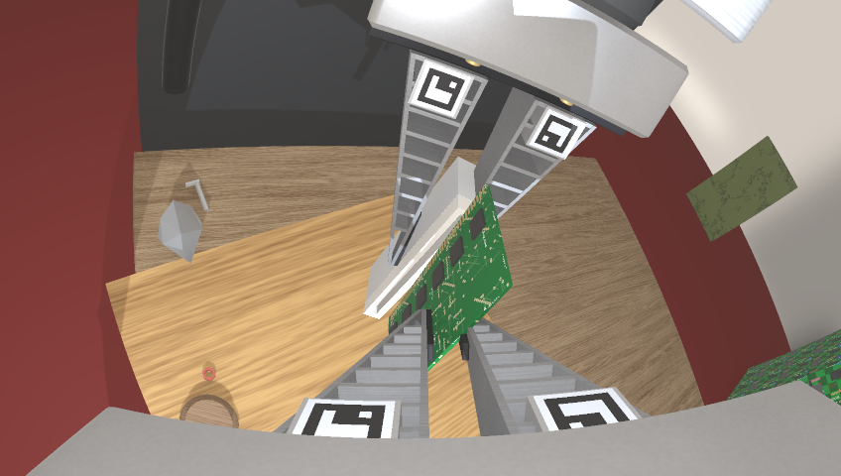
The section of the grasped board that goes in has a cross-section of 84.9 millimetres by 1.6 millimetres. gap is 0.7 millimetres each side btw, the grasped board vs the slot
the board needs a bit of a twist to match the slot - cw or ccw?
cw
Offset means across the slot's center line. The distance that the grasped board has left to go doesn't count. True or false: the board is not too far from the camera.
True
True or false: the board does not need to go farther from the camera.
False
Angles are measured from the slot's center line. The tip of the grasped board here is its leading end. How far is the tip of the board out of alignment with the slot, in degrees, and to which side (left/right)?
4 degrees, left
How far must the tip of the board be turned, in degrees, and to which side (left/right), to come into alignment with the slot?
4 degrees, right
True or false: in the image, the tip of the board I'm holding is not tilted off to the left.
False
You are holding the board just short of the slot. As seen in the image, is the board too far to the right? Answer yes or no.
Yes
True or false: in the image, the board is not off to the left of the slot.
True
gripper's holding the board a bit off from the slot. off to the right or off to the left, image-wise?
to the right
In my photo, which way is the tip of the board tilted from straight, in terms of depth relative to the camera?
Away from the camera
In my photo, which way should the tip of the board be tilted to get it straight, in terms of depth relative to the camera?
Toward the camera
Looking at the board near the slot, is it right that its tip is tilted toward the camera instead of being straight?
No
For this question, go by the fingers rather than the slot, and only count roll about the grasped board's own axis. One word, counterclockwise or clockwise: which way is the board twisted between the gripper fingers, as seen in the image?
clockwise
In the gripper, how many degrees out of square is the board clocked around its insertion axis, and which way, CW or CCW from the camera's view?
27° CW
